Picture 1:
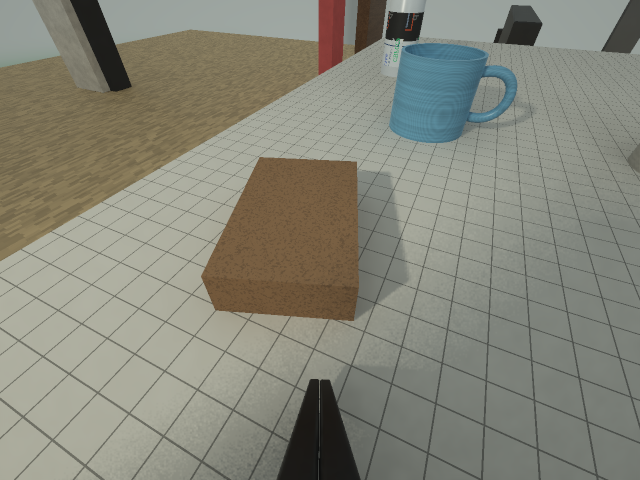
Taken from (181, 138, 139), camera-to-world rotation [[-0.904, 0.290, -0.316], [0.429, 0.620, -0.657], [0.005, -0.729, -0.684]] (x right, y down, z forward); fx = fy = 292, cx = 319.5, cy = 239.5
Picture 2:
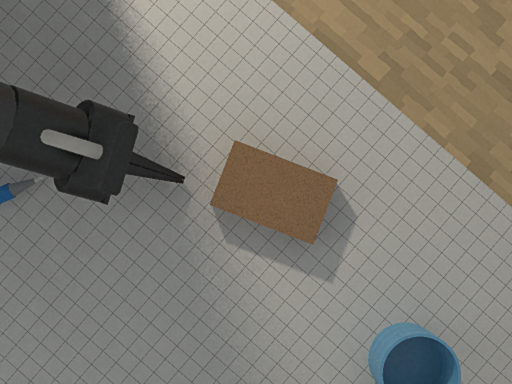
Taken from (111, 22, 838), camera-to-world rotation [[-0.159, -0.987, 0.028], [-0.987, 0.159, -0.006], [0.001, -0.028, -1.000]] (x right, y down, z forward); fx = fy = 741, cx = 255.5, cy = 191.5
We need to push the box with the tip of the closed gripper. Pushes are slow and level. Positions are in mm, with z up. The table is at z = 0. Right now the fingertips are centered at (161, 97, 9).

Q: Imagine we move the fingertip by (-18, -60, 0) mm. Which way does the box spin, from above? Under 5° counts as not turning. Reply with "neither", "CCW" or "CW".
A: neither

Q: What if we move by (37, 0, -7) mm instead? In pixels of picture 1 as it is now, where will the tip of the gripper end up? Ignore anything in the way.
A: (235, 441)

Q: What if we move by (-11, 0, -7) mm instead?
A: (342, 386)

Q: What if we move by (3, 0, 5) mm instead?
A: (313, 390)

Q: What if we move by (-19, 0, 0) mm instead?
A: (358, 372)

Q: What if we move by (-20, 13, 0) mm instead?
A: (377, 398)

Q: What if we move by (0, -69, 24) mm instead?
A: (262, 246)

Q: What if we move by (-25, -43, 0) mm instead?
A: (327, 295)
